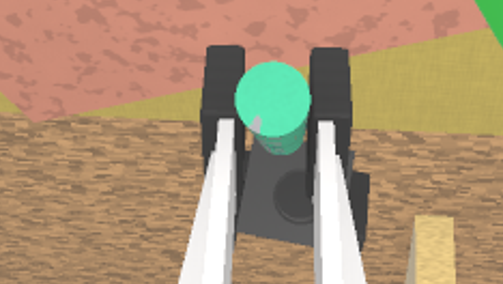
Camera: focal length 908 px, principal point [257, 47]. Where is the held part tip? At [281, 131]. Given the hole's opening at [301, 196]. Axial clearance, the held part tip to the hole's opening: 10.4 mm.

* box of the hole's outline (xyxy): [276, 171, 325, 221]
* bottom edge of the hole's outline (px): [301, 221]
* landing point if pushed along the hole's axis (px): [280, 133]
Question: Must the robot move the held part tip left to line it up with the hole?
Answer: no
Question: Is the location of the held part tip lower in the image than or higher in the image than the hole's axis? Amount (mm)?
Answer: higher, 14.5 mm
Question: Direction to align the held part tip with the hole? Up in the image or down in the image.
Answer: down
